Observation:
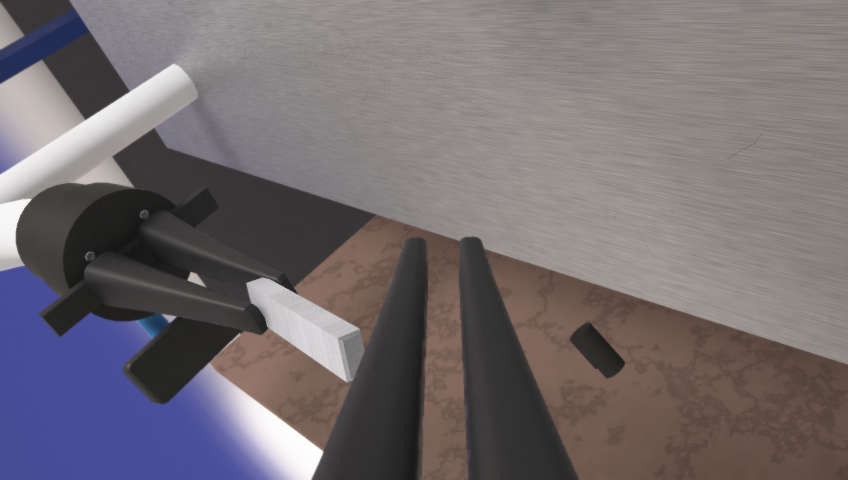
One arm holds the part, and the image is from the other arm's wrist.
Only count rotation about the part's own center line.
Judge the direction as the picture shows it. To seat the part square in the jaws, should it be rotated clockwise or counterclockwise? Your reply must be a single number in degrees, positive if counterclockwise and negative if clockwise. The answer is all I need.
20
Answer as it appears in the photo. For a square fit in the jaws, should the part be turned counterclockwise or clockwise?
counterclockwise
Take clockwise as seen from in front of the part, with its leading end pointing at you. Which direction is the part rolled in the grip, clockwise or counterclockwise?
clockwise
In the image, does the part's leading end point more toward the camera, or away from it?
toward
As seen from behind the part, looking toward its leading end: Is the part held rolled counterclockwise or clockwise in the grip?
counterclockwise
